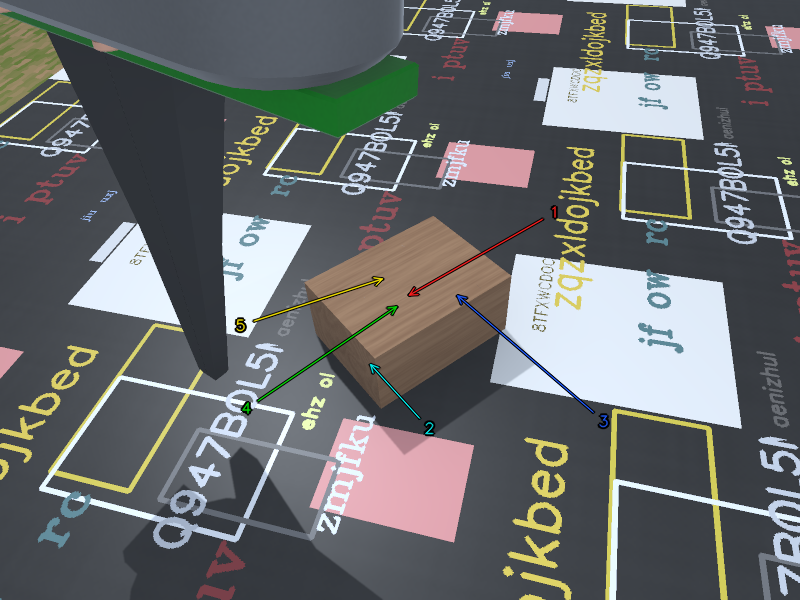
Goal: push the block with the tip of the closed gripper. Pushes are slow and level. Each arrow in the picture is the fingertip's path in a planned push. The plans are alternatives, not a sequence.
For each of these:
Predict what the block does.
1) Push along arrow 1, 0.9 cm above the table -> It slides, and turns counterclockwise by about 20° (seen from above).
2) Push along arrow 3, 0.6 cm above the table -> It slides, and turns counterclockwise by about 35° (seen from above).
